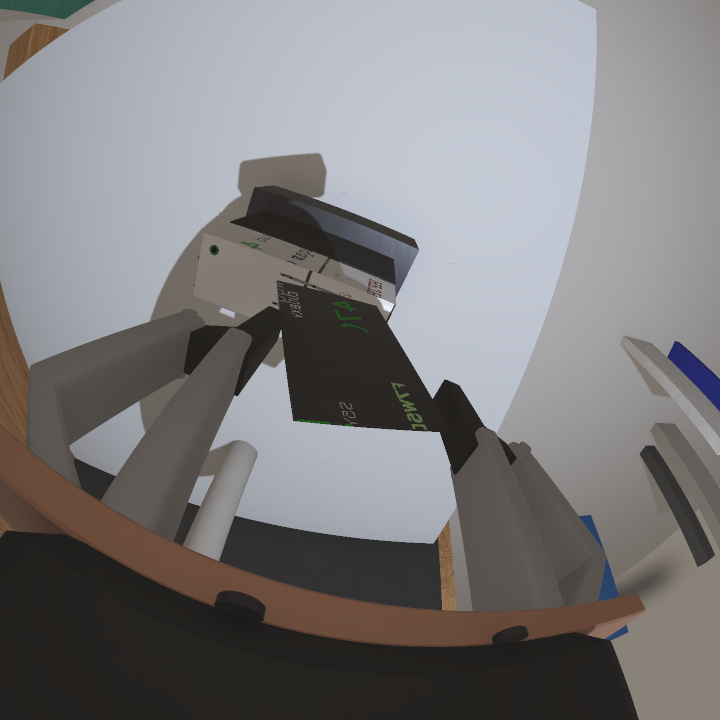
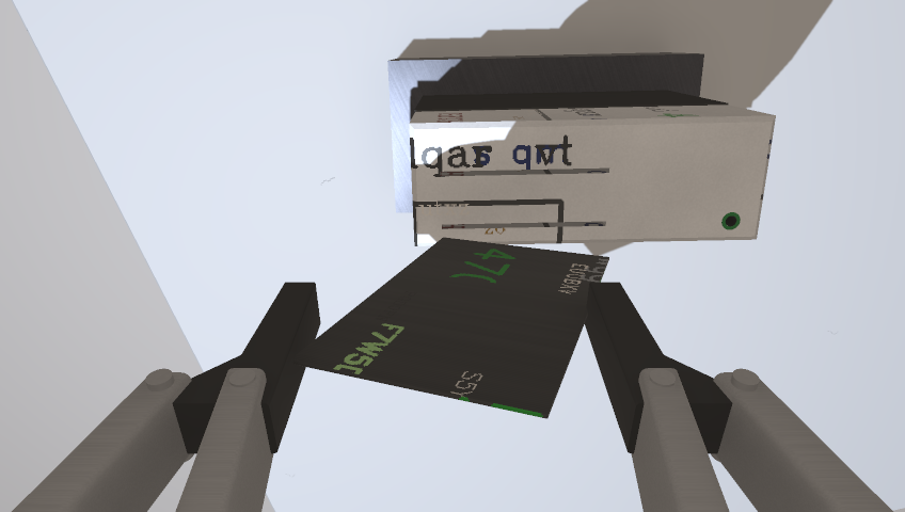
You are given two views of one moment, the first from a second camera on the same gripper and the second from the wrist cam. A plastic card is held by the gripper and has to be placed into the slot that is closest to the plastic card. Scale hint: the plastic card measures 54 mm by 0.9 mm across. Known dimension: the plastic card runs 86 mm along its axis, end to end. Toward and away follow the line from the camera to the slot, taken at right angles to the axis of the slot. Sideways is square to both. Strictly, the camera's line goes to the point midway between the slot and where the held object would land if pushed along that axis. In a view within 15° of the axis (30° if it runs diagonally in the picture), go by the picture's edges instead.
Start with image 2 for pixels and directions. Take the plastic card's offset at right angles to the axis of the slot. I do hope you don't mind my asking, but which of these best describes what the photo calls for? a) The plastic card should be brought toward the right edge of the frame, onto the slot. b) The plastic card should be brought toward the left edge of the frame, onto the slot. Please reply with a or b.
a
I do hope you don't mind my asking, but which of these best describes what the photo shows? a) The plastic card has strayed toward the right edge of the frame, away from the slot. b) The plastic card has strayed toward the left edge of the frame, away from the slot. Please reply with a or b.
b
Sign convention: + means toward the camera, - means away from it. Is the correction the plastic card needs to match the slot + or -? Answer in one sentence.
The correction is +.
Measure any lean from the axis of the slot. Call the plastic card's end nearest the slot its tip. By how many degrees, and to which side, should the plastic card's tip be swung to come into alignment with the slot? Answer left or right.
20 degrees, left
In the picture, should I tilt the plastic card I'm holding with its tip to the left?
Yes
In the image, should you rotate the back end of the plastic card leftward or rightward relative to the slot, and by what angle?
Rightward, 20°
